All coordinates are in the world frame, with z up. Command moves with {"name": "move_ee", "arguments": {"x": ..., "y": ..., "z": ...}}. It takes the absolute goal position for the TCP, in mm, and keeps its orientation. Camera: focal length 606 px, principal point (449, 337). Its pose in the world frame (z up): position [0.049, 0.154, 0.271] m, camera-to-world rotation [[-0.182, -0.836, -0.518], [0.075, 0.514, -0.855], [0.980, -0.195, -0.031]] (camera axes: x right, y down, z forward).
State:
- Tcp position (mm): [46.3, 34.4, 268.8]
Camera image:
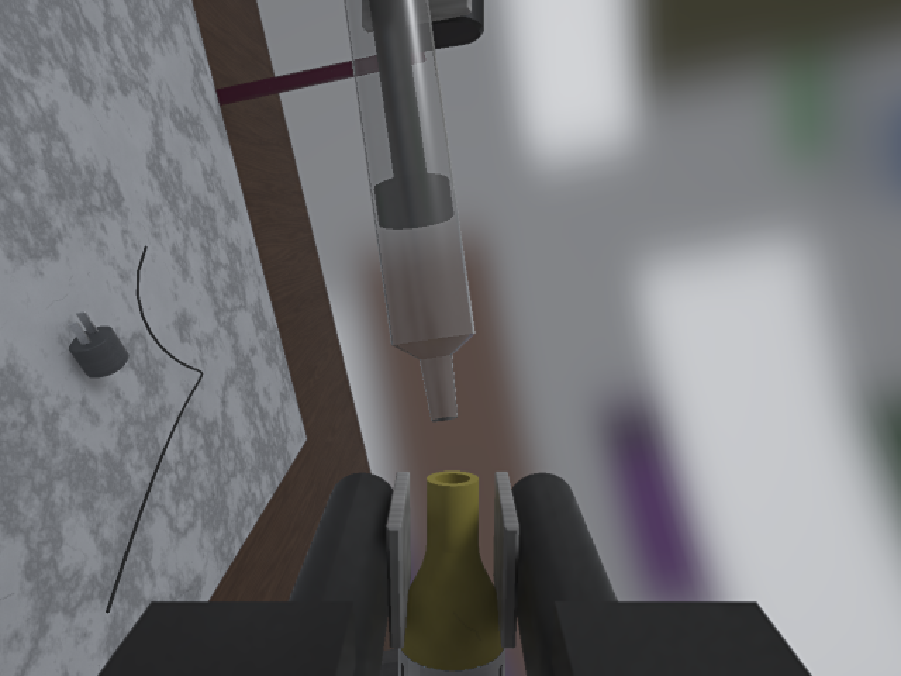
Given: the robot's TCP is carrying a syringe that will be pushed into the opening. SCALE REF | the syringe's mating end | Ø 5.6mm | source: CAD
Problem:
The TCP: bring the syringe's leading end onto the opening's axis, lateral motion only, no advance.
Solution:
{"name": "move_ee", "arguments": {"x": 44.3, "y": 31.3, "z": 270.2}}
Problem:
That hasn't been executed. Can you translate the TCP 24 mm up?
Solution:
{"name": "move_ee", "arguments": {"x": 46.3, "y": 34.4, "z": 292.8}}
